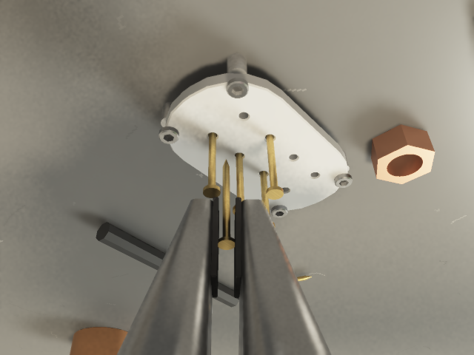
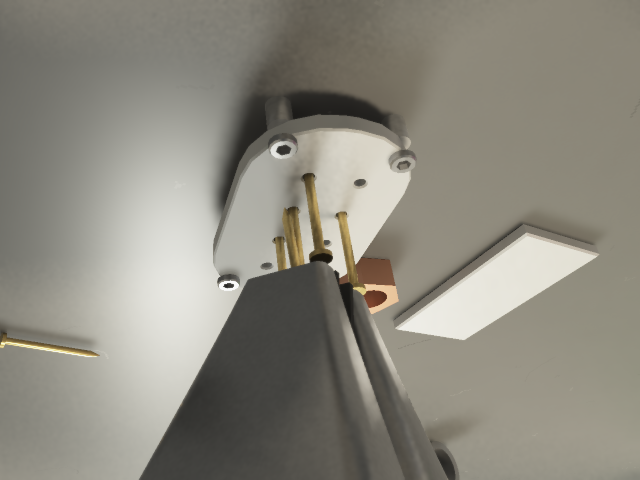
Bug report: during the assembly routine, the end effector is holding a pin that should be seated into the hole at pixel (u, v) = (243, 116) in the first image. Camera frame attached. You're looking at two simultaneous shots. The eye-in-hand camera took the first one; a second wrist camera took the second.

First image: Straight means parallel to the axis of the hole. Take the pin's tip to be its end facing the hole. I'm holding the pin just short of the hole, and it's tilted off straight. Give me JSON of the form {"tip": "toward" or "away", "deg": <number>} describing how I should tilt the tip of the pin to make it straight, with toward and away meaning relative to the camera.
{"tip": "toward", "deg": 3}
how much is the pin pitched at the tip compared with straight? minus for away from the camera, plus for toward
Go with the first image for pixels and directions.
-3°
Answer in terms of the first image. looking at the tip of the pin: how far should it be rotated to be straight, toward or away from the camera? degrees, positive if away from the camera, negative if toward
-3°
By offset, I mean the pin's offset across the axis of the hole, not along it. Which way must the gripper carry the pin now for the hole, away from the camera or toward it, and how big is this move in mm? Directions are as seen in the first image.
Toward the camera, 15 mm.
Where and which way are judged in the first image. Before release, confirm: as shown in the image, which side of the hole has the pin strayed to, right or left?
Left
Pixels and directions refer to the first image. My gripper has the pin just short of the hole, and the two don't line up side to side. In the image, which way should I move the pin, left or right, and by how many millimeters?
Right, 5 mm
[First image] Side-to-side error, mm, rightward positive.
-5 mm
